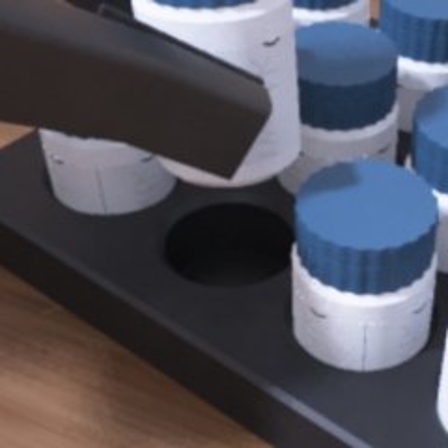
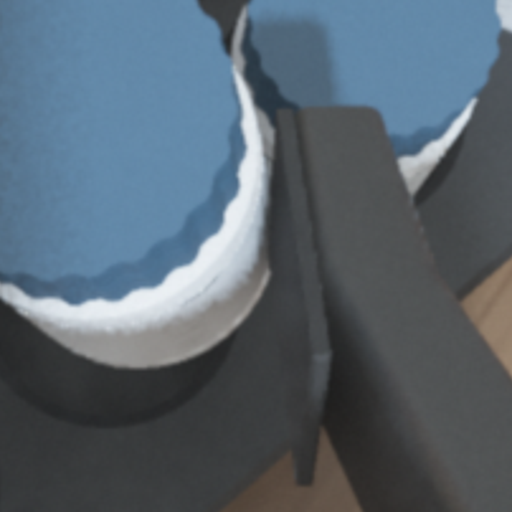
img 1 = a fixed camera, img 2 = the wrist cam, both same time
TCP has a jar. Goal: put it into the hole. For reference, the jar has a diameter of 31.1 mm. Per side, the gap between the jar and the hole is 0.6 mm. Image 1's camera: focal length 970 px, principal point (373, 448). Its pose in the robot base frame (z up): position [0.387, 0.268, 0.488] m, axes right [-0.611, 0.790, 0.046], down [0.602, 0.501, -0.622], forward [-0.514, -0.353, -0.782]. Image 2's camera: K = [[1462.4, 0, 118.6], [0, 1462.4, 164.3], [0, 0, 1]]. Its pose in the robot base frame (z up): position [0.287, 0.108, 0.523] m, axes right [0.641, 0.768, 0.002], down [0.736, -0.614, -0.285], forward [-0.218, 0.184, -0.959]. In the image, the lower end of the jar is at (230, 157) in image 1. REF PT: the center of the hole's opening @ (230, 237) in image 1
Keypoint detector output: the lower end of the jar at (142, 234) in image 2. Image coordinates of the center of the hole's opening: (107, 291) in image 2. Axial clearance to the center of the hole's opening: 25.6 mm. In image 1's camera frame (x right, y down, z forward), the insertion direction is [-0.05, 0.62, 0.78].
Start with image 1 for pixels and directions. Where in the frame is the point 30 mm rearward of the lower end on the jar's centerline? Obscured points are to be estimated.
(214, 16)

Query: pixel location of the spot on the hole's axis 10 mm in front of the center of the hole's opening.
(227, 204)

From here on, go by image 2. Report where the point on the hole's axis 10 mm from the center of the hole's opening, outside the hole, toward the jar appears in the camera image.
(106, 275)

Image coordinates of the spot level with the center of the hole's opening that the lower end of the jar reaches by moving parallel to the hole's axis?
(139, 281)

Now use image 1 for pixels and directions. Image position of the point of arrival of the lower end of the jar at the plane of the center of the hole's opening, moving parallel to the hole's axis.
(237, 248)

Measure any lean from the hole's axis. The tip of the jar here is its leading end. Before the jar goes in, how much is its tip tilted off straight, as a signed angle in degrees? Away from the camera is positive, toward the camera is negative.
-9°

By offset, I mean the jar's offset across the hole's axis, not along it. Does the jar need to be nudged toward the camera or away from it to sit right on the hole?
Away from it

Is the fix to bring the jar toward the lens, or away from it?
Away from the lens, 4.1 mm.

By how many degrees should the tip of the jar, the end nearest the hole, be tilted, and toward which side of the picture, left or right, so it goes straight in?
2° to the left

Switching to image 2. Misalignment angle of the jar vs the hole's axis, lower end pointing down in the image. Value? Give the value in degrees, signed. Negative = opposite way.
-1

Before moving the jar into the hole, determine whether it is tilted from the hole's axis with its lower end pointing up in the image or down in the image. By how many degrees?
up, 1°
